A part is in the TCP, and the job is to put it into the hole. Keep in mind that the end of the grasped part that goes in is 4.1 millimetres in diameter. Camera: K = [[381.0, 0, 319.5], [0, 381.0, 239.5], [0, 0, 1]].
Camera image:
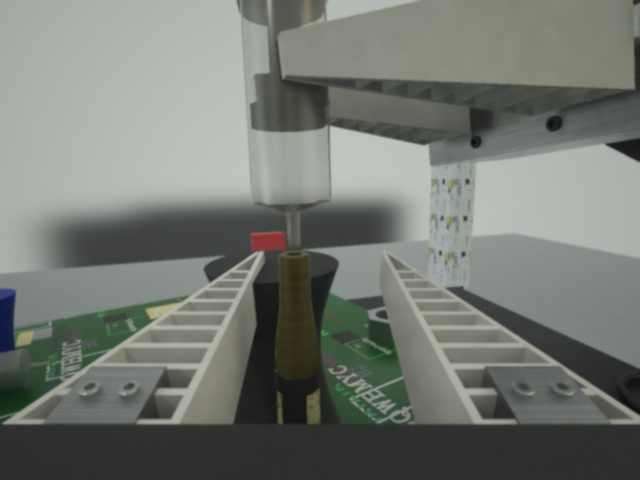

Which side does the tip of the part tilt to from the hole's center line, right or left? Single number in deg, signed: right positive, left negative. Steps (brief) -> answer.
Tip at [293, 245]
50 mm back along its center line: [286, 70]
If it were straight, that would be at [288, 68]
The difference has a component of 2.6 px left
At about 3.6 px/mm, that's 2.6 / 3.6 = 0.7 mm
Its back end leans asin(0.7 / 50) = 1° that way, so its tip points right
Final answer: 1

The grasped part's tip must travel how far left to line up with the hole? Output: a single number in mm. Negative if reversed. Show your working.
Tip at [293, 245], hole at [294, 254]
Gap along the axis ≈ 2.6 mm
Pushed straight in, it lands at [294, 254]
Its miss has a component of 0.2 px left
Scale that way ≈ 3.32 px/mm
Offset = 0.2 / 3.32 = 0.1 mm
Final answer: -0.1

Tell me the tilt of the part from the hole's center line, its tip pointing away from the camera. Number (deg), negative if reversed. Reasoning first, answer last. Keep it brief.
If it were straight, the part would be seen about 79° from end-on
It's seen about 81° from end-on
Its back end leans 81 - 79 = 2° away from the camera, so its tip points toward the camera
Final answer: -2

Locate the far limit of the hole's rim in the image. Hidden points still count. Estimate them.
[294, 252]

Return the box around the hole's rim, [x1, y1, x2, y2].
[286, 252, 301, 255]

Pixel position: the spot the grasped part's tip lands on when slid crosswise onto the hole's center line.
[294, 245]

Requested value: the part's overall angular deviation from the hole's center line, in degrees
2°
